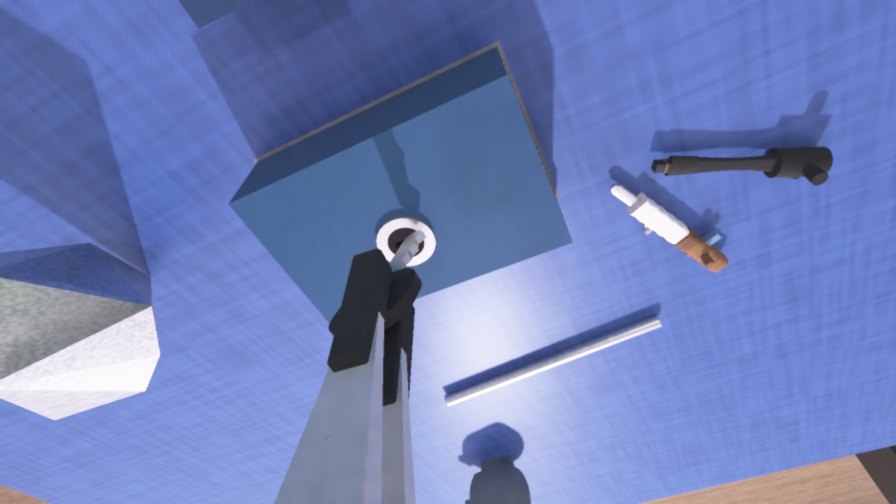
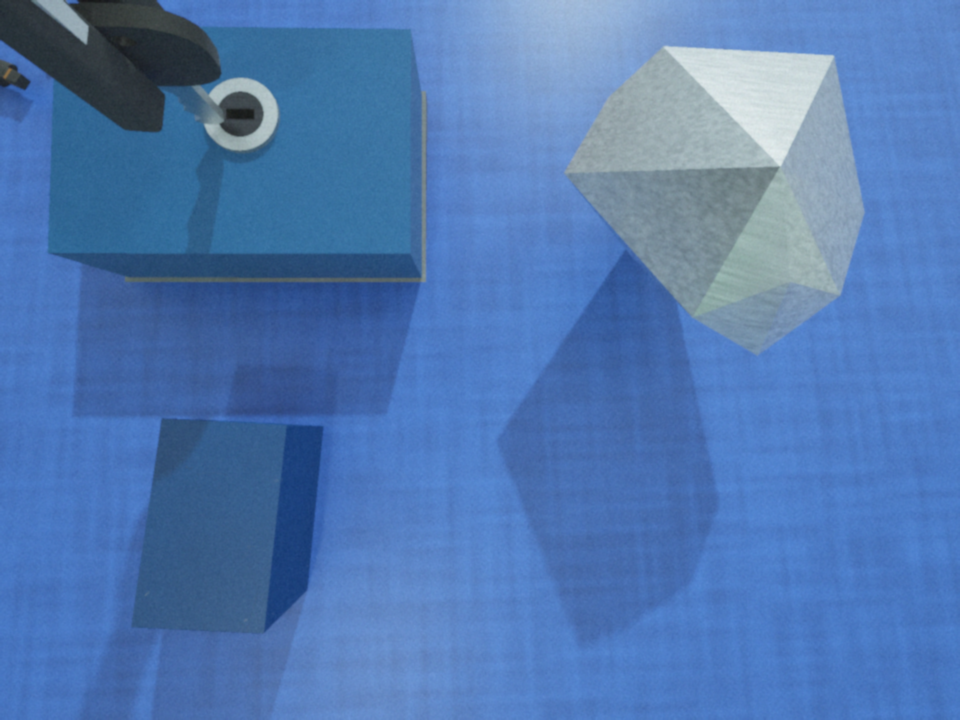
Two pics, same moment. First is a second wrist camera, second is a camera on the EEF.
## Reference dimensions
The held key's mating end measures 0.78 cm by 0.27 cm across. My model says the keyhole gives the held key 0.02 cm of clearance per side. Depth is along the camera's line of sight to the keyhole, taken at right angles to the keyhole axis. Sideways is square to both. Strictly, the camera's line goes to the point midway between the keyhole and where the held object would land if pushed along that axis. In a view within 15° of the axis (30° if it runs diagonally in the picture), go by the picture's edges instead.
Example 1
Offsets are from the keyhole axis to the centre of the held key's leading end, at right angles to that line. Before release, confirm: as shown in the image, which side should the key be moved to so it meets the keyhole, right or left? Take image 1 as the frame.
Left

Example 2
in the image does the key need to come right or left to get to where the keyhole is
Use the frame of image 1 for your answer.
left

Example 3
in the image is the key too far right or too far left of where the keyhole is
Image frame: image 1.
too far right

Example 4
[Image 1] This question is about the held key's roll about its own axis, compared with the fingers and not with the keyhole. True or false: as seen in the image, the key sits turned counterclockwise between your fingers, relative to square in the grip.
True

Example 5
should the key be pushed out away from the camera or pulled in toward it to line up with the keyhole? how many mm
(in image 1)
pushed out away from the camera, 6.2 mm

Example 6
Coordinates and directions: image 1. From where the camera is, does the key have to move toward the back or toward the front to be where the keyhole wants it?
back

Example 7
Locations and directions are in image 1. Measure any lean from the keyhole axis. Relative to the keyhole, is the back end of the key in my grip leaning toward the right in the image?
No

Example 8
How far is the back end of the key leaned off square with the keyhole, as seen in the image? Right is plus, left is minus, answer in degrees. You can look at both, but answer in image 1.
-14.8°

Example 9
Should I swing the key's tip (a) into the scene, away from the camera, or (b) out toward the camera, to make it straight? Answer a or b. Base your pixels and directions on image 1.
b

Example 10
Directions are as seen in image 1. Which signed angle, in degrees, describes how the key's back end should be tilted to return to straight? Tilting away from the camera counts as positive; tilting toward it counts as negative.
+4.1°

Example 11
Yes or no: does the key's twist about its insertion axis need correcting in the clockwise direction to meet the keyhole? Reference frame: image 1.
Yes

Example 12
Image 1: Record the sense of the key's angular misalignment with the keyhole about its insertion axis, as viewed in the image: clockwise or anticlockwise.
anticlockwise

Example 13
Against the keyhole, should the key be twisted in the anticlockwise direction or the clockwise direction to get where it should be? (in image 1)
clockwise
